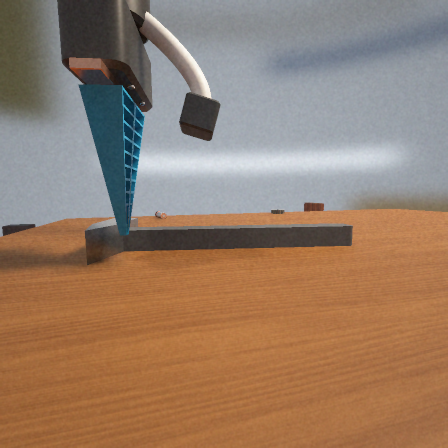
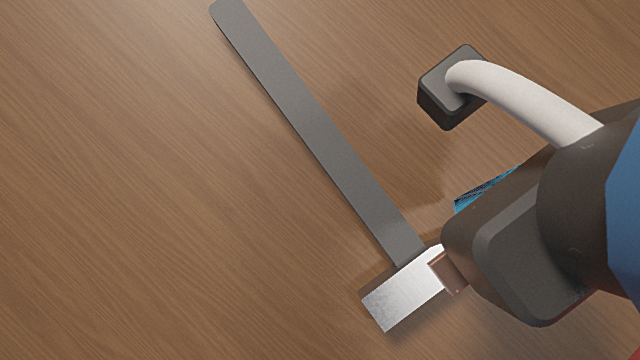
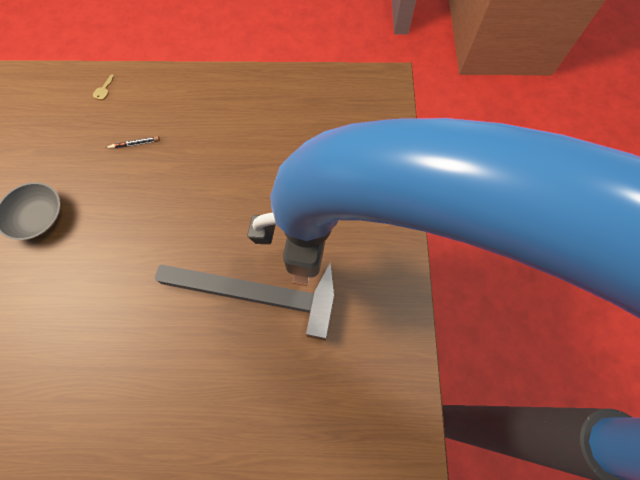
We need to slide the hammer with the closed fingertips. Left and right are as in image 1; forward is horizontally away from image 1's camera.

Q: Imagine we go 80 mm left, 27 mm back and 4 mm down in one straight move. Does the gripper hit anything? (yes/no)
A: yes
